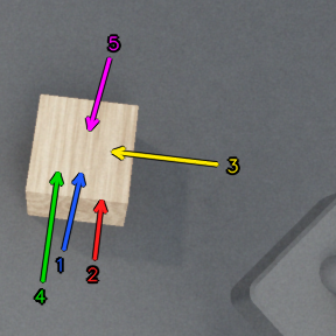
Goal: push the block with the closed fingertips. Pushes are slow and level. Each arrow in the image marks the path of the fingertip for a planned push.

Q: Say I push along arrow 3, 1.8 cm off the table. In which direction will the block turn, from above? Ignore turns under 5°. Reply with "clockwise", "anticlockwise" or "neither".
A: anticlockwise
